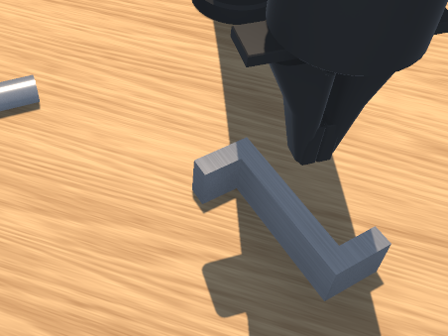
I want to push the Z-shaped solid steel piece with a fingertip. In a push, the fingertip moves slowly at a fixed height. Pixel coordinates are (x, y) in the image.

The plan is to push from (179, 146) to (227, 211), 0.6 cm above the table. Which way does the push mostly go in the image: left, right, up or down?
down

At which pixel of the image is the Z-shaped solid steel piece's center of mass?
(283, 214)

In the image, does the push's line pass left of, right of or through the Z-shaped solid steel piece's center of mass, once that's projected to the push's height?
Left of it

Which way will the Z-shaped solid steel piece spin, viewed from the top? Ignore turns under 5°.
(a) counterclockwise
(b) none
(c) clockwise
a
